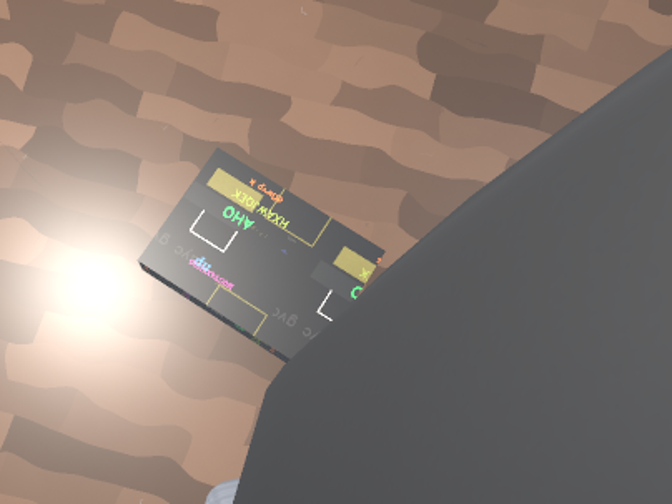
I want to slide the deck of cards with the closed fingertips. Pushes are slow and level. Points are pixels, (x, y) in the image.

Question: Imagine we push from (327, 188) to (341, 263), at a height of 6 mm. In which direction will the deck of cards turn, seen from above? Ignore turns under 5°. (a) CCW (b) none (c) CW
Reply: c
